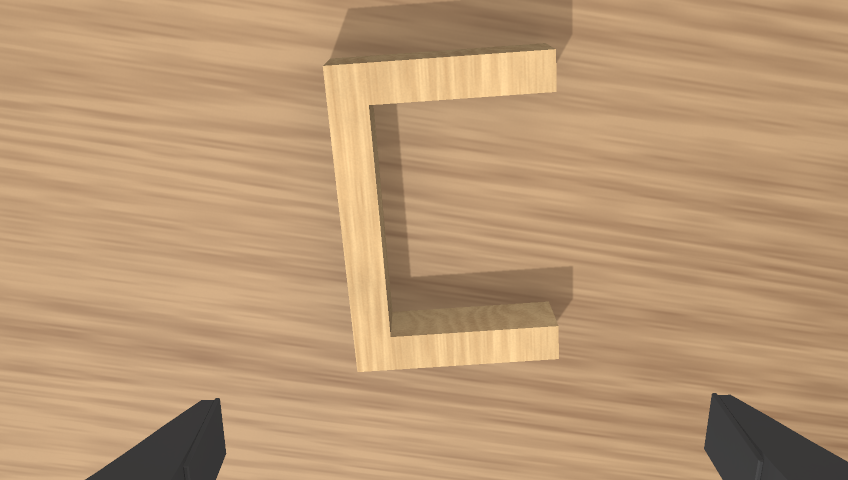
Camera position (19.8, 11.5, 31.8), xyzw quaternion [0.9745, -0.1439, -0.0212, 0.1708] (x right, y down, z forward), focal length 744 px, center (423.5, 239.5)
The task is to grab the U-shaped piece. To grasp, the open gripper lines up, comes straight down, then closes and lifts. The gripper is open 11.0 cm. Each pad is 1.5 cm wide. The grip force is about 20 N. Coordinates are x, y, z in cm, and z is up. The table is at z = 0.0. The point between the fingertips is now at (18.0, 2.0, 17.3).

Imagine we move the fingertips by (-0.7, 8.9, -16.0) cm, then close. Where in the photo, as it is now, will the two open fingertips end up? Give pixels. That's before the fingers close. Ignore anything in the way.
(222, 10) and (503, 8)

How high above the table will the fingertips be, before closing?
1.3 cm

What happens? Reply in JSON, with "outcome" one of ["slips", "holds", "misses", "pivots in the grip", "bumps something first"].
{"outcome": "misses"}
